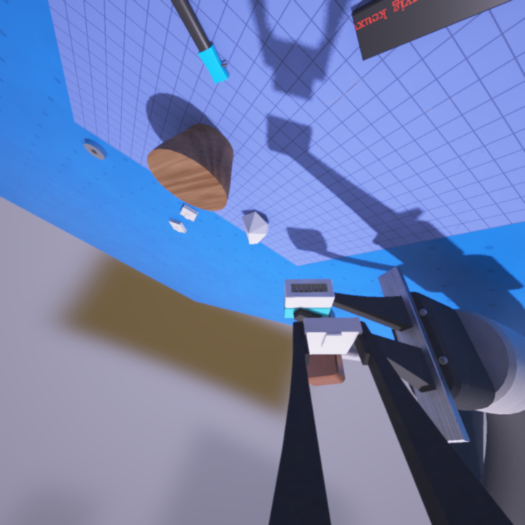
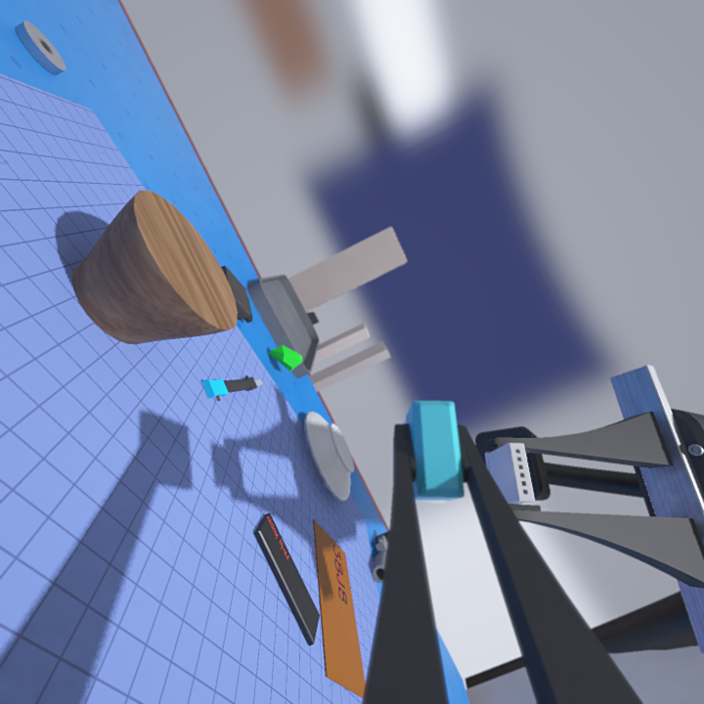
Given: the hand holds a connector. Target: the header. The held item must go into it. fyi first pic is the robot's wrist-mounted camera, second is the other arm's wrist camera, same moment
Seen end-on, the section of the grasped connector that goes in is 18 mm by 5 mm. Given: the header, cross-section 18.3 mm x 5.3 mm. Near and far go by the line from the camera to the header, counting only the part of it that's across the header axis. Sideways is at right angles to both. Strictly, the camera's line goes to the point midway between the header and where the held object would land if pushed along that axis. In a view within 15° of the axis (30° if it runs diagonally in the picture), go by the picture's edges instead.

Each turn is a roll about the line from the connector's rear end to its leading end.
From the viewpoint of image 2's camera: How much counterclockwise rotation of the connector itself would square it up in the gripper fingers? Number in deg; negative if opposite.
0
